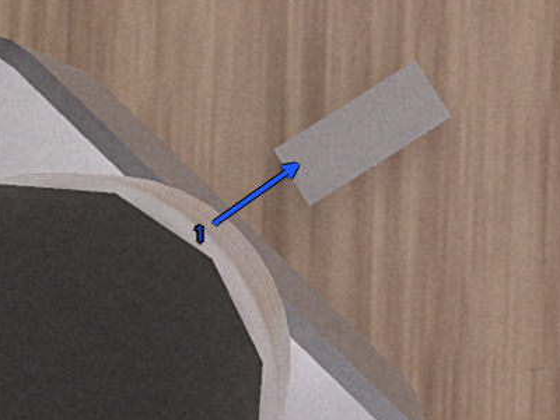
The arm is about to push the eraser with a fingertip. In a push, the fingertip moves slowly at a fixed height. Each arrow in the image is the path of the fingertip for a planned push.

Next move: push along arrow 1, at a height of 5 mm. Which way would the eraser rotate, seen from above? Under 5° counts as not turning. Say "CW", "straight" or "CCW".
straight
